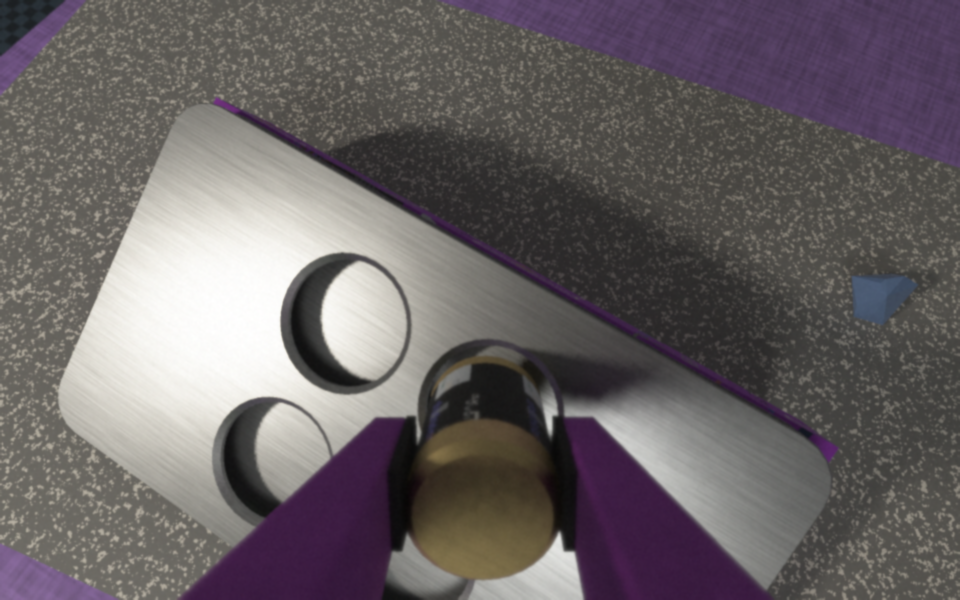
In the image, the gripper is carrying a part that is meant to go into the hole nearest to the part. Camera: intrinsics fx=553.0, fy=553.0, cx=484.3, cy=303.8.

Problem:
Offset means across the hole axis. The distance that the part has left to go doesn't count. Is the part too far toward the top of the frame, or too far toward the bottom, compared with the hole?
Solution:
Too far toward the top
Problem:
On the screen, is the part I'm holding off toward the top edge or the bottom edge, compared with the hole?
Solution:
top
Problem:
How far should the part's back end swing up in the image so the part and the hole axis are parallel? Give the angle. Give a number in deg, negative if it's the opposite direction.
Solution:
11
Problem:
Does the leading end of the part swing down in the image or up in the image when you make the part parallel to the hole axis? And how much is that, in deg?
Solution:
down, 11 deg
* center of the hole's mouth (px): [488, 413]
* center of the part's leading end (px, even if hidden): [486, 405]
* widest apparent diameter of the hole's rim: 137 px
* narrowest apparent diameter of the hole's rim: 129 px
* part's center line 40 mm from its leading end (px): [483, 492]
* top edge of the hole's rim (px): [488, 346]
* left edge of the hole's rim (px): [424, 410]
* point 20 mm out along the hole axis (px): [472, 433]
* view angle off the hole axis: 18 deg
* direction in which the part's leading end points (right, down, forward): [0.02, -0.24, 0.97]
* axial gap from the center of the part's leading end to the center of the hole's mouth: 7 mm
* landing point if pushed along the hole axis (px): [491, 400]
